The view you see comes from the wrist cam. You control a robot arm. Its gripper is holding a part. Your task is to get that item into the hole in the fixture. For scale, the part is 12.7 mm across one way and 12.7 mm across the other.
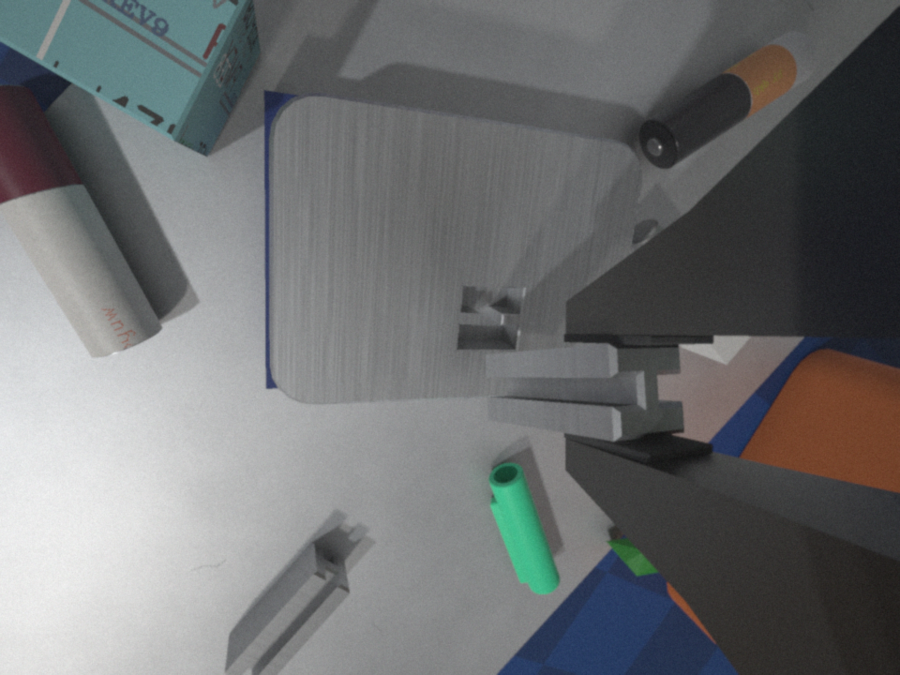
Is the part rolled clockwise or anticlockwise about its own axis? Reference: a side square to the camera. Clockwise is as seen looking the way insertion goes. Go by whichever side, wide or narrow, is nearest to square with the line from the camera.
anticlockwise
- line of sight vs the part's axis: 31°
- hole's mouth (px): (491, 319)
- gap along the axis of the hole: 12.3 mm
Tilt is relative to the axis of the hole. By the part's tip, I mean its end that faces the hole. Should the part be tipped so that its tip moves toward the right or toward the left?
Its tip should move toward the right.
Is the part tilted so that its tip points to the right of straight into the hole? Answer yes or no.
no
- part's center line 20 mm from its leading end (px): (575, 387)
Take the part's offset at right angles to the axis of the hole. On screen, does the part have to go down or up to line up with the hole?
Up
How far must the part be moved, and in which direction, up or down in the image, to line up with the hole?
10.8 mm up
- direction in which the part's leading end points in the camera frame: [-0.41, 0.07, 0.91]
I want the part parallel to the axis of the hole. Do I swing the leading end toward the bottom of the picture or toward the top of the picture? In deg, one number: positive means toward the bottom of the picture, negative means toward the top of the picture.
-19
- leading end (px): (512, 385)
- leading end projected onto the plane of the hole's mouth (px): (489, 366)
